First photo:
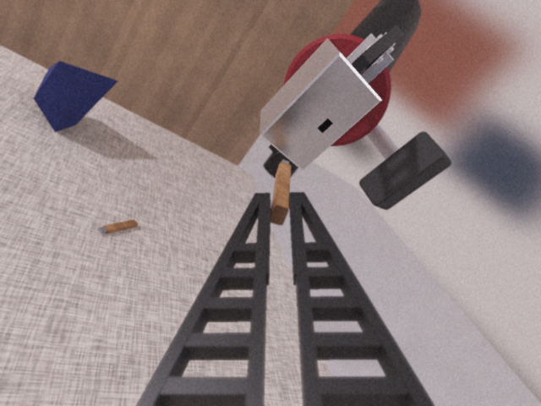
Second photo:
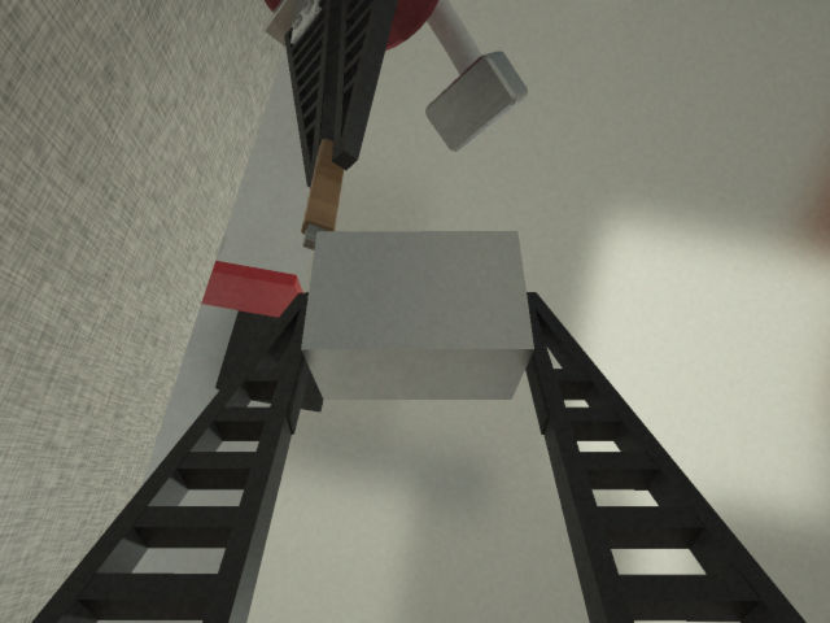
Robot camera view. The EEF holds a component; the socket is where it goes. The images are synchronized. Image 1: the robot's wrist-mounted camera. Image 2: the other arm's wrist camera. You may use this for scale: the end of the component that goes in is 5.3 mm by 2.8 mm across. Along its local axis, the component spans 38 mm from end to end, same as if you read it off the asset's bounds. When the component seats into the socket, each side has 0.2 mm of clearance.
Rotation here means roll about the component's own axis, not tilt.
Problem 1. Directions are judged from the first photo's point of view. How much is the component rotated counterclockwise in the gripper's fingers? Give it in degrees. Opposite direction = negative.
-18

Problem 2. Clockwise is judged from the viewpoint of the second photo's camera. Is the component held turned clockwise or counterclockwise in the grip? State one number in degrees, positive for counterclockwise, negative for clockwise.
18
